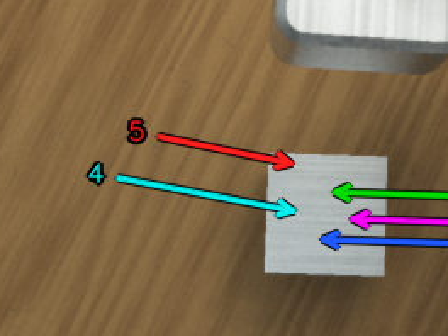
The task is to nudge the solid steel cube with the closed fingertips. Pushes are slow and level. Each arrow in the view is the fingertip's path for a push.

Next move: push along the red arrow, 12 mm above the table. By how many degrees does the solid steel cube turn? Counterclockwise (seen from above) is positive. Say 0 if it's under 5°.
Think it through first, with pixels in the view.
The push goes from [159, 136] to [290, 163].
In the view, it goes mostly right.
The center of mass is at [325, 217].
The push's line passes above the center of mass.
Pushing right, above the center of mass, turns it clockwise.
Answer: -47
